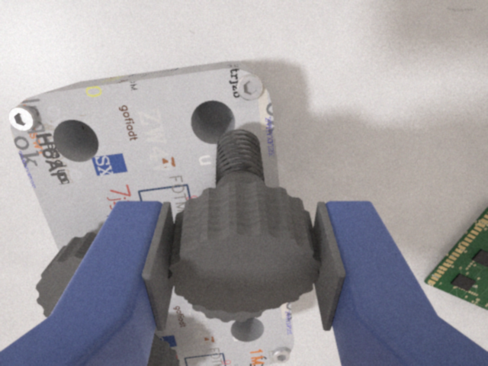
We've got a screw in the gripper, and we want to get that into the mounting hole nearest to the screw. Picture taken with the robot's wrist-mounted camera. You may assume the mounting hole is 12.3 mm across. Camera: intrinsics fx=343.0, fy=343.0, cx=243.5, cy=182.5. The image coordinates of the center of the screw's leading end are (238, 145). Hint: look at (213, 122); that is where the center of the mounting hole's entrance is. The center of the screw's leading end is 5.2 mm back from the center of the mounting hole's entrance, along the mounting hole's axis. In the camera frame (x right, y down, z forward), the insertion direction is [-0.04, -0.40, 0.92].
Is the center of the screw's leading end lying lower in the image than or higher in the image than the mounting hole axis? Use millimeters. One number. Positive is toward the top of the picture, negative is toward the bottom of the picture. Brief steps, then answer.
Leading end at (238, 145), mounting hole at (213, 122)
Gap along the axis ≈ 5.2 mm
Pushed straight in, it lands at (237, 140)
Its miss has a component of 17.8 px toward the bottom of the picture
Scale that way ≈ 3.49 px/mm
Offset = 17.8 / 3.49 = 5.1 mm
So: -5.1

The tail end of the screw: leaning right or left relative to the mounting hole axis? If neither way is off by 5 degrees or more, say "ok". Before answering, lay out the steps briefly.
Leading end at (238, 145)
30 mm back along its center line: (243, 236)
If it were straight, that would be at (241, 192)
The difference has a component of 1.7 px right
At about 5.03 px/mm, that's 1.7 / 5.03 = 0.3 mm
Its tail end leans asin(0.3 / 30) = 1° that way, so its leading end points left
So: ok

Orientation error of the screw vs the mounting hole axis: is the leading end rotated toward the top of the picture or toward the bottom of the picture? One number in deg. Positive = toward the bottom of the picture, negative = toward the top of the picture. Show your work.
Leading end at (238, 145)
30 mm back along its center line: (243, 236)
If it were straight, that would be at (241, 192)
The difference has a component of 48.9 px toward the bottom of the picture
At about 4.43 px/mm, that's 48.9 / 4.43 = 11.0 mm
Its tail end leans asin(11.0 / 30) = 22° that way, so its leading end points toward the top of the picture
So: -22

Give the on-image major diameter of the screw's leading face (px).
43

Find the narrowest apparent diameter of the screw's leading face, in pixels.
33

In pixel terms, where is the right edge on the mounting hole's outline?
(235, 122)

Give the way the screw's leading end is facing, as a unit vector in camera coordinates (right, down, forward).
[-0.05, -0.71, 0.71]
